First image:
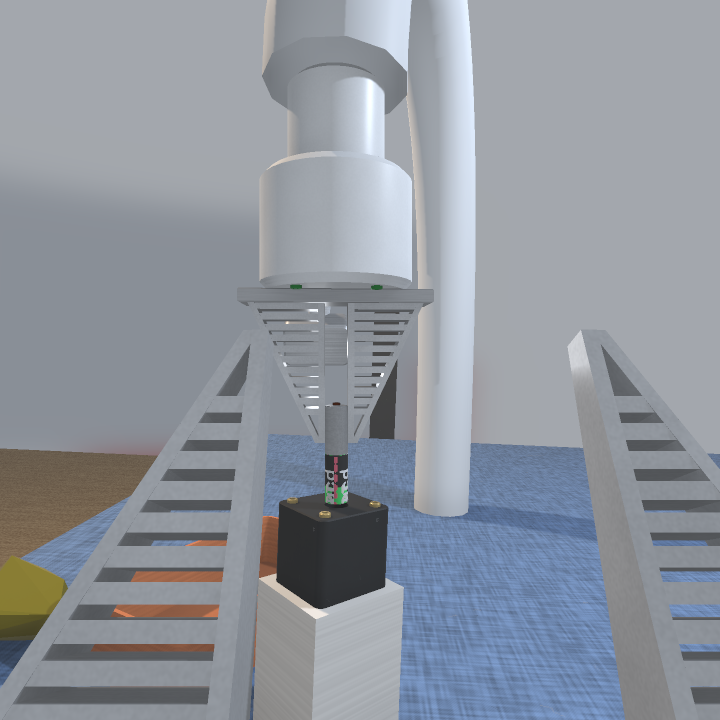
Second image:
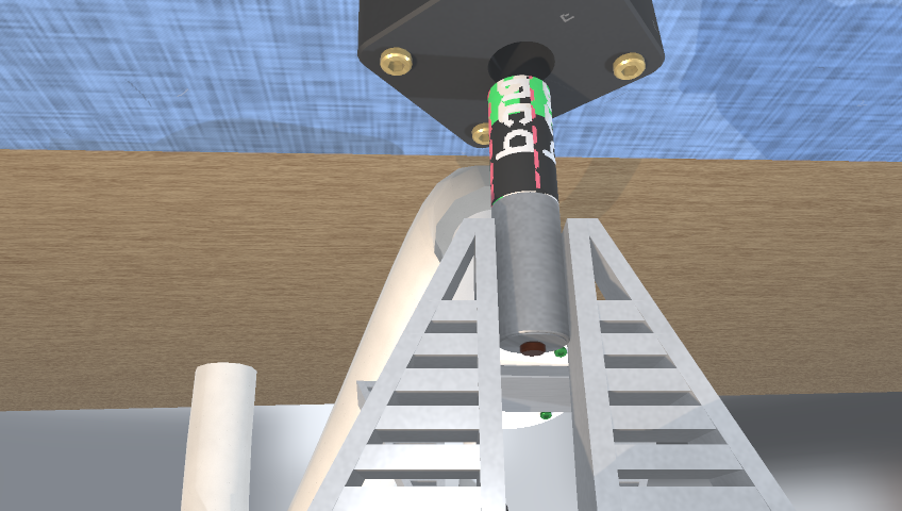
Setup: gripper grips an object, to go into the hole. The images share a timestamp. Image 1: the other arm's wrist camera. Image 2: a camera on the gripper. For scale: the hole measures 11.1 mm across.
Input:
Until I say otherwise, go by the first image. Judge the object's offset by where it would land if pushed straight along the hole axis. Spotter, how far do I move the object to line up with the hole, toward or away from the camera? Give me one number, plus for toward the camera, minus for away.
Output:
-4 mm
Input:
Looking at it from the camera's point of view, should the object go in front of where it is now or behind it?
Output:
behind
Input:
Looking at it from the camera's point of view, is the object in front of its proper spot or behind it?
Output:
front
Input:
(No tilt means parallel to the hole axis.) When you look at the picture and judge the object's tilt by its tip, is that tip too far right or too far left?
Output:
The tip is too far right.
